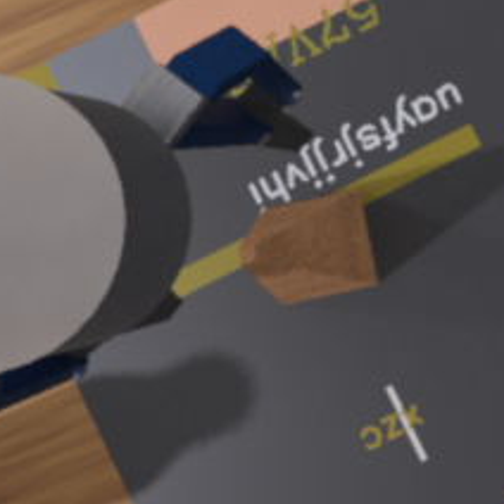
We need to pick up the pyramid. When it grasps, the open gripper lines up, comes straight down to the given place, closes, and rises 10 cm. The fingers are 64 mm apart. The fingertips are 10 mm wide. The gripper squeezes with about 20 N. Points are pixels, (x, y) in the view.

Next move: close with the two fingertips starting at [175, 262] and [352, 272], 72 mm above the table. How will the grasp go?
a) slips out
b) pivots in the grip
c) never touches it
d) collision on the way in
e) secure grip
e
